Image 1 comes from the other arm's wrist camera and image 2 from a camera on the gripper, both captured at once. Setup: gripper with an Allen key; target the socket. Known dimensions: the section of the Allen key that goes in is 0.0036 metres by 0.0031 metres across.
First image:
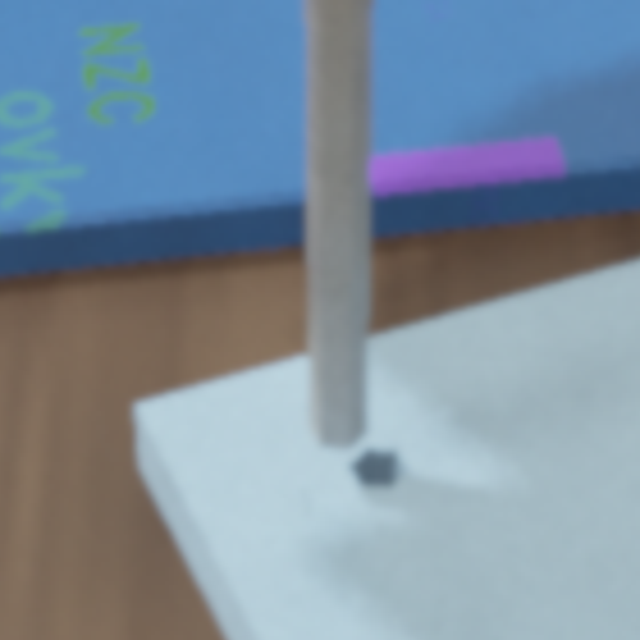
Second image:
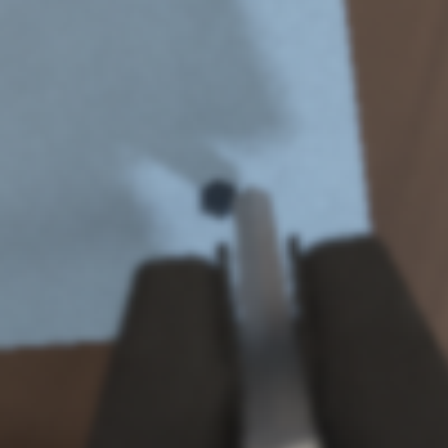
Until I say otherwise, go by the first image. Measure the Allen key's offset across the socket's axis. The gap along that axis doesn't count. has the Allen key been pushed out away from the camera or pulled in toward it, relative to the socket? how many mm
pulled in toward the camera, 1.0 mm
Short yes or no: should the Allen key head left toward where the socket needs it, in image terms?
No
